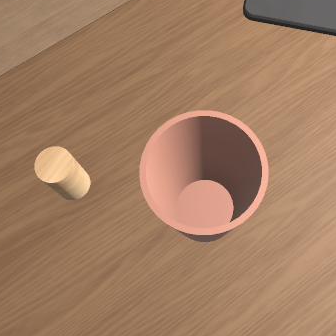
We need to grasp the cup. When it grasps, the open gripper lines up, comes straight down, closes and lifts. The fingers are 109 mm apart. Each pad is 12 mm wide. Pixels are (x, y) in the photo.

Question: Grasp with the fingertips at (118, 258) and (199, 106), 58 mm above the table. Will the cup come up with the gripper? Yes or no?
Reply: No
